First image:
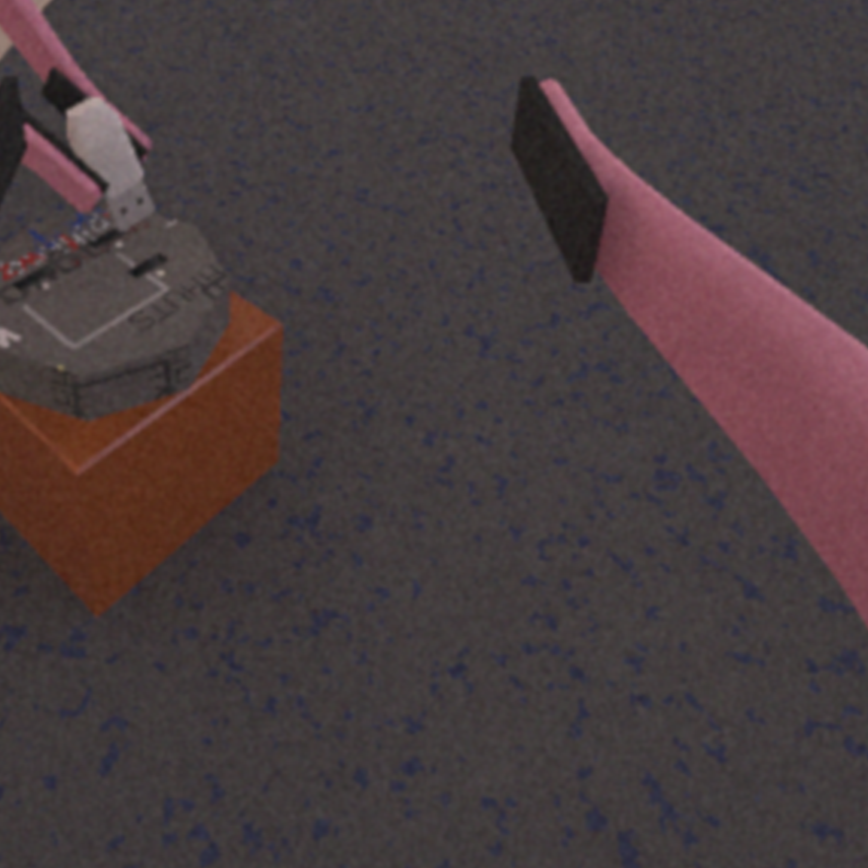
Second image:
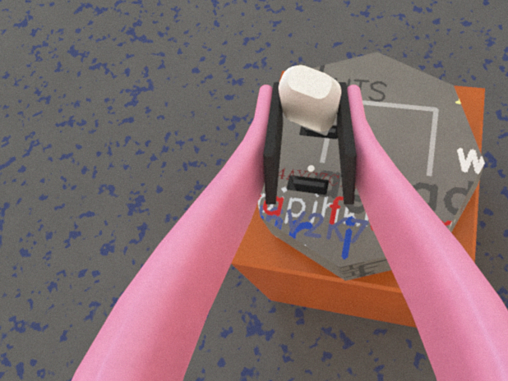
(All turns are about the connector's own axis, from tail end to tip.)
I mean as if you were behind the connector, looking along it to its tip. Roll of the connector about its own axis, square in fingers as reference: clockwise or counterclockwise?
Clockwise
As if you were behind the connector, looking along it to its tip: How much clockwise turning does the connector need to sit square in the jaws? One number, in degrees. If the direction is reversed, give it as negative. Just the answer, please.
-21
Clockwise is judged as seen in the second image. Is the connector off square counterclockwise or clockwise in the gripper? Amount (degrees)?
21° clockwise
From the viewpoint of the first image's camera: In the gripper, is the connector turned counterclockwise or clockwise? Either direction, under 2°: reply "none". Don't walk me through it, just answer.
Clockwise
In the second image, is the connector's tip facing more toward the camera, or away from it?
Away
